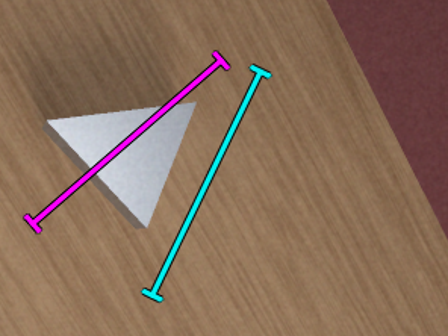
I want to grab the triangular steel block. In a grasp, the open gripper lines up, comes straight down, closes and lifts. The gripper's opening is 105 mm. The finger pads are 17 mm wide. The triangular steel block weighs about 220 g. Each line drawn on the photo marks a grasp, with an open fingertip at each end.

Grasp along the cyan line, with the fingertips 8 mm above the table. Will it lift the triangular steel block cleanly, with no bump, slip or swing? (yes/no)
no
